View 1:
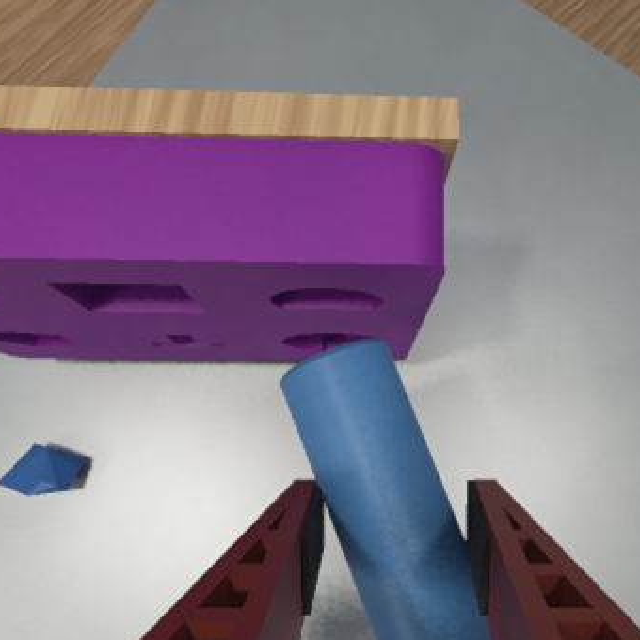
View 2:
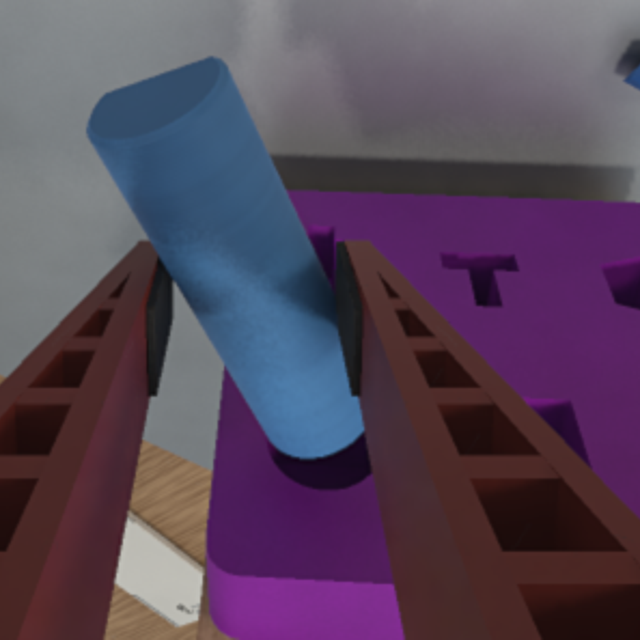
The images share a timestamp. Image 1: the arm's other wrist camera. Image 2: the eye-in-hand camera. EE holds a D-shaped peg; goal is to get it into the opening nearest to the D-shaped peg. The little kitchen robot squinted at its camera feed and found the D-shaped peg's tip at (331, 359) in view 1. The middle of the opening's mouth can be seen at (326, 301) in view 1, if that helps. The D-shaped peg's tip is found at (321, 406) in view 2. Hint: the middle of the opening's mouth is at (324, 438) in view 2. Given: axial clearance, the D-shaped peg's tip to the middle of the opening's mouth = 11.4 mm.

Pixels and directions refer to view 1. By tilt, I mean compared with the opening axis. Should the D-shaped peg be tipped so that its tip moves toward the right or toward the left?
Its tip should move toward the right.
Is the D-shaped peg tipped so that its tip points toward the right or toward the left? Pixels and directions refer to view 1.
Its tip points toward the left.
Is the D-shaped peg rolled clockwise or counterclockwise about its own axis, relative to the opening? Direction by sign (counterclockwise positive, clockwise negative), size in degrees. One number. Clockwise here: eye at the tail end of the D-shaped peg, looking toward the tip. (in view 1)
3
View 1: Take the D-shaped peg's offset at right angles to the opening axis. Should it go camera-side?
No.
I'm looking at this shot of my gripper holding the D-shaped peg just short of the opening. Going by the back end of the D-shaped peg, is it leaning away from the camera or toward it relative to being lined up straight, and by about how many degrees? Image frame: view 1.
Toward the camera, 2°
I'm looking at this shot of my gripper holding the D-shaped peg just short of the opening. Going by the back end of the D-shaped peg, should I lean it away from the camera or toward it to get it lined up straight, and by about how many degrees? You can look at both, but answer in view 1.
Away from the camera, 2°
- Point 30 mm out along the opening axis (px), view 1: (325, 459)
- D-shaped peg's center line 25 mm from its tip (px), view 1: (380, 485)
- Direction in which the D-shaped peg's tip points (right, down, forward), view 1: [-0.37, -0.92, 0.12]
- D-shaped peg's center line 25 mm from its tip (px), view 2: (270, 312)
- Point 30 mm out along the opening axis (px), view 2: (332, 323)
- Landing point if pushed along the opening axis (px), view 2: (318, 447)
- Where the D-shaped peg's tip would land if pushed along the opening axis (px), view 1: (332, 299)
